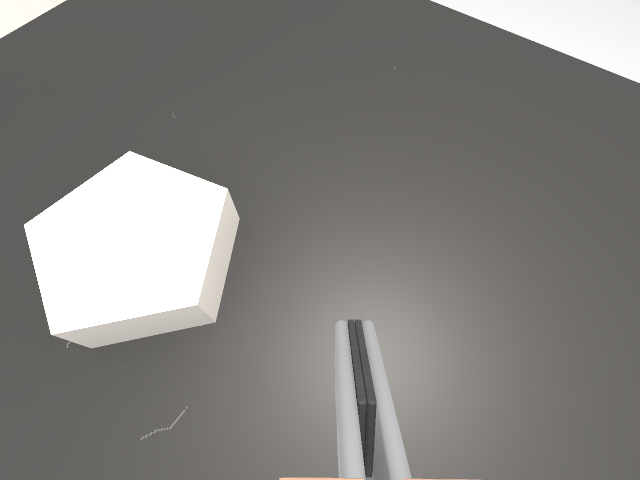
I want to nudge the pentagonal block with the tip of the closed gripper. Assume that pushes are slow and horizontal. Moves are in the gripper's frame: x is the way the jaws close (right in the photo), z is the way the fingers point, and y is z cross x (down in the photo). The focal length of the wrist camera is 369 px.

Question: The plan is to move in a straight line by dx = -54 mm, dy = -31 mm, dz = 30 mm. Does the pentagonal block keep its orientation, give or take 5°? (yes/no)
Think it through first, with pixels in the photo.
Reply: The push goes from [353, 349] to [209, 235].
In the photo, it goes mostly left.
The center of mass is at [141, 248].
The push's line passes above the center of mass.
Pushing left, above the center of mass, turns it counterclockwise.
Answer: no

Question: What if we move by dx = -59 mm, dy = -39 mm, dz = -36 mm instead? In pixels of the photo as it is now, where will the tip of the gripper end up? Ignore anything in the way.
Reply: [88, 287]

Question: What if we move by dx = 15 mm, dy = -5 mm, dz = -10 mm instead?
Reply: [406, 352]

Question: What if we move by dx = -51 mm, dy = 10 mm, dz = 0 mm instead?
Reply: [204, 373]
